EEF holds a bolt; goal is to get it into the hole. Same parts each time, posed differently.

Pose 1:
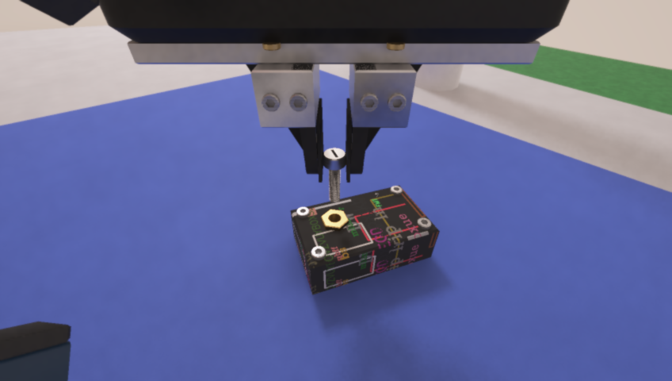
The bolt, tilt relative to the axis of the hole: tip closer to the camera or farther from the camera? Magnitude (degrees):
0°
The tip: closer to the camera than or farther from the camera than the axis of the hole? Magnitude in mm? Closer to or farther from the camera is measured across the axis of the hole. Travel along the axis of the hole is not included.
0.0 mm
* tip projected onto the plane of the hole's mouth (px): (334, 217)
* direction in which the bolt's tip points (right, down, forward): [0.00, 0.78, 0.62]

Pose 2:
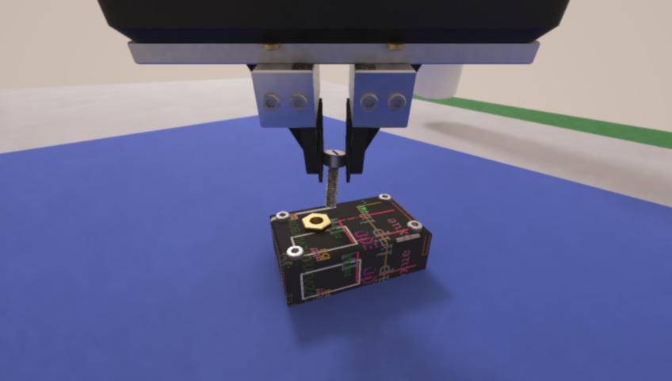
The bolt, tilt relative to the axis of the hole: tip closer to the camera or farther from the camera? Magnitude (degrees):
closer, 4°
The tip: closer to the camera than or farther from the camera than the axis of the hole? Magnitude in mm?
farther, 2.9 mm
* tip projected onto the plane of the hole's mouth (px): (330, 216)
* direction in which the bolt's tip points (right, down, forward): [-0.09, 0.92, 0.38]

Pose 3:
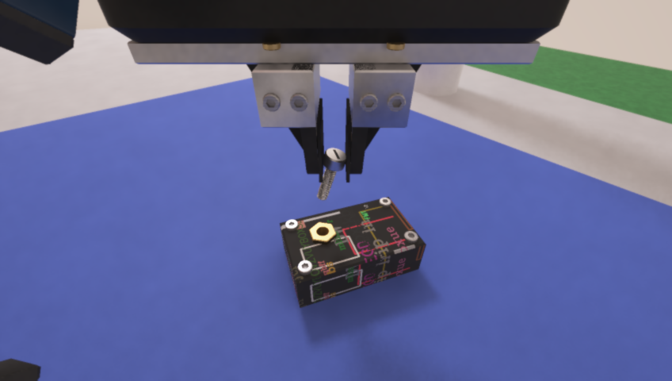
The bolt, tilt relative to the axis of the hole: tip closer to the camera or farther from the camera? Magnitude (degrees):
farther, 4°
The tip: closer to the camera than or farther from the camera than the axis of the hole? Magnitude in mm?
farther, 3.8 mm
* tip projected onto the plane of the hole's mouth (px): (323, 225)
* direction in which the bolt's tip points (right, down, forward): [-0.27, 0.72, 0.63]

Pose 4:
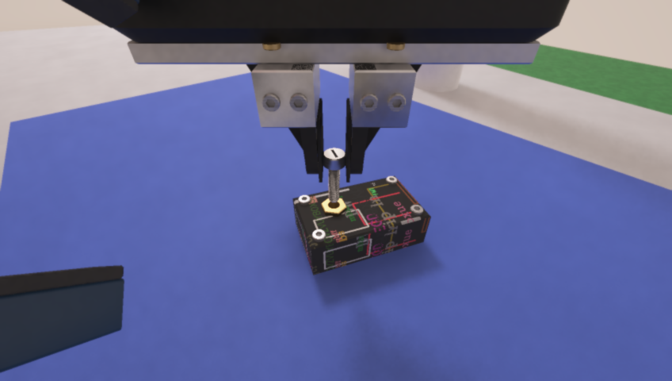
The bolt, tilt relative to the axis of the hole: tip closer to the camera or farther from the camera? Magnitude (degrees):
0°
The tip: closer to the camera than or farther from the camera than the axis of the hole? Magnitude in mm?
closer, 11.8 mm
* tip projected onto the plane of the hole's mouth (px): (334, 220)
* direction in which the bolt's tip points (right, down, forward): [-0.01, 0.78, 0.62]
